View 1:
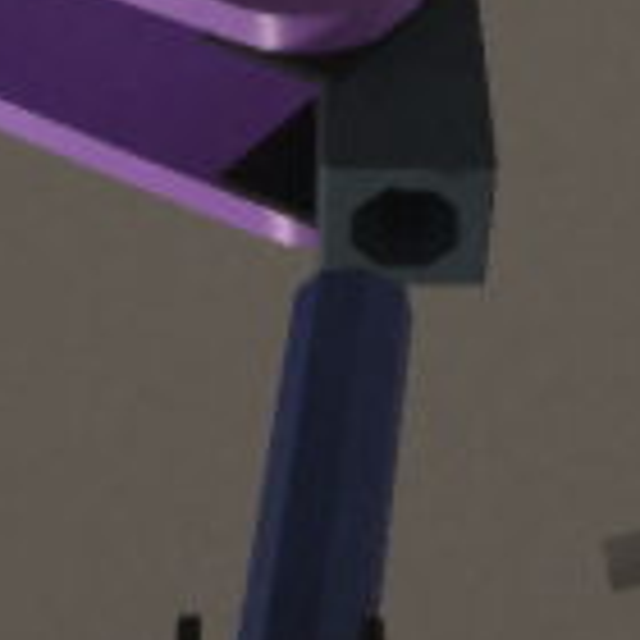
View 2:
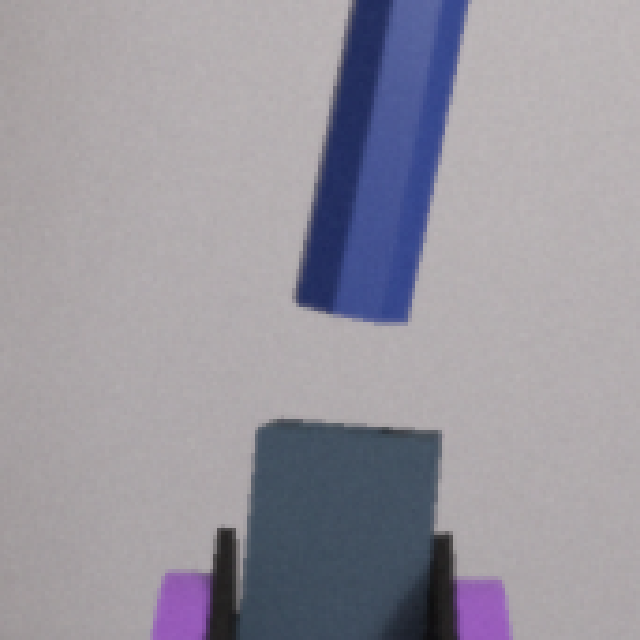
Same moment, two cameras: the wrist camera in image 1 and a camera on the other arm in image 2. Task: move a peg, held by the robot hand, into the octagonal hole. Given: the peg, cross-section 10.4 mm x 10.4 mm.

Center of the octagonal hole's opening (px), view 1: (406, 229)
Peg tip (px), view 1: (354, 303)
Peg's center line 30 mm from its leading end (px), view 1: (315, 584)
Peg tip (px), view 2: (349, 312)
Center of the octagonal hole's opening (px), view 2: (354, 428)
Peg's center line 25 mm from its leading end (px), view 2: (400, 47)
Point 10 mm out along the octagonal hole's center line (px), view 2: (363, 325)
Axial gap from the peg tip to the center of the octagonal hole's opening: 11 mm
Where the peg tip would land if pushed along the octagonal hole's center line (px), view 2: (339, 430)
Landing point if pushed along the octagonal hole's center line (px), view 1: (352, 221)

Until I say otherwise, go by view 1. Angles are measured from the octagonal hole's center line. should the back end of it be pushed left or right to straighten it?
right

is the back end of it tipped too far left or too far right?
left

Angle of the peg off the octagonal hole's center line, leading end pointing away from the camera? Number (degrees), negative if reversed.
-6

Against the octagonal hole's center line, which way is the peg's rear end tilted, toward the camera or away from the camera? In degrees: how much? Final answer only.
Away, 6°

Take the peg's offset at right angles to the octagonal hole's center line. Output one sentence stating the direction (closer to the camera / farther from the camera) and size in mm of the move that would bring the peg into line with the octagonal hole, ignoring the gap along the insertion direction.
Move it 1 mm farther from the camera.

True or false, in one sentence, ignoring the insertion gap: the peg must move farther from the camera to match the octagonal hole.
True, it must move farther from the camera.

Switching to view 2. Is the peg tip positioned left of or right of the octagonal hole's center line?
Left

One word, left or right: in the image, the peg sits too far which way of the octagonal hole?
left
